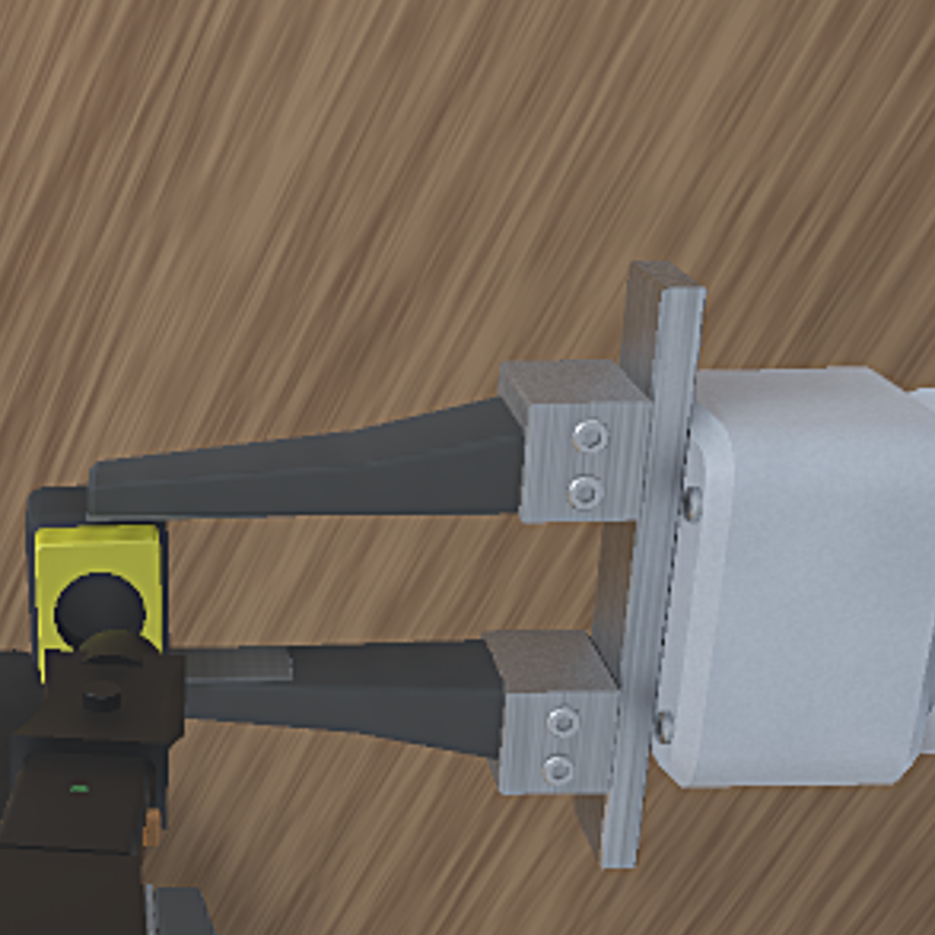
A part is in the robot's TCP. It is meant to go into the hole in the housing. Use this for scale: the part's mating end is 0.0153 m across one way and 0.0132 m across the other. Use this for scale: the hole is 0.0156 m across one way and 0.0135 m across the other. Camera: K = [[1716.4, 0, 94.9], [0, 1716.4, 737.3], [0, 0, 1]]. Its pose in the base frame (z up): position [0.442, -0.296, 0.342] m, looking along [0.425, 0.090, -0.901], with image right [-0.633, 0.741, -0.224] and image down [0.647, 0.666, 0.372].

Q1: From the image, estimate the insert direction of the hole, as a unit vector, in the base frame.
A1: [0.11, -0.23, -0.97]
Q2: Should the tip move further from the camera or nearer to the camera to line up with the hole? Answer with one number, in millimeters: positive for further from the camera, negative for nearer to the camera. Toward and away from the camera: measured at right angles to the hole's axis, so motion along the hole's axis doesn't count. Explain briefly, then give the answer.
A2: Tip at [120, 673], hole at [99, 615]
Gap along the axis ≈ 24.2 mm
Pushed straight in, it lands at [114, 606]
Its miss has a component of 8.0 px nearer to the camera
Scale that way ≈ 6.35 px/mm
Offset = 8.0 / 6.35 = 1.3 mm
Final answer: 1.3
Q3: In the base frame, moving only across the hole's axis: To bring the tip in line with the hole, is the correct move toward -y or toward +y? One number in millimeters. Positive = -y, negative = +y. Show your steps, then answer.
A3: Move to the right ≈ -2.2 mm, along [-0.68, 0.69, -0.24]
Move further from the camera ≈ 1.3 mm, along [0.72, 0.69, -0.08]
y: -2.2 × 0.69 + 1.3 × 0.69 = -0.6 mm
Final answer: 0.6
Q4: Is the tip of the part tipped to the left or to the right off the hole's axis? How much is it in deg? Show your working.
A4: Tip at [120, 673]
50 mm back along its center line: [66, 861]
If it were straight, that would be at [135, 862]
The difference has a component of 68.5 px to the left
At about 9.3 px/mm, that's 68.5 / 9.3 = 7.4 mm
Its tail end leans asin(7.4 / 50) = 9° that way, so its tip points to the right
Final answer: right, 9 deg
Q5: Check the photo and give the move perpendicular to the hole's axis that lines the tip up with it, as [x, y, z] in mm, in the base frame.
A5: [2.4, -0.7, 0.4]
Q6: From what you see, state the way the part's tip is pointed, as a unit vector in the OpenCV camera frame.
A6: [0.13, -0.44, 0.89]
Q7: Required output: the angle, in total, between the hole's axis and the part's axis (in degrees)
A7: 8 deg
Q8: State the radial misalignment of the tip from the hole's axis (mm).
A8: 2.6 mm
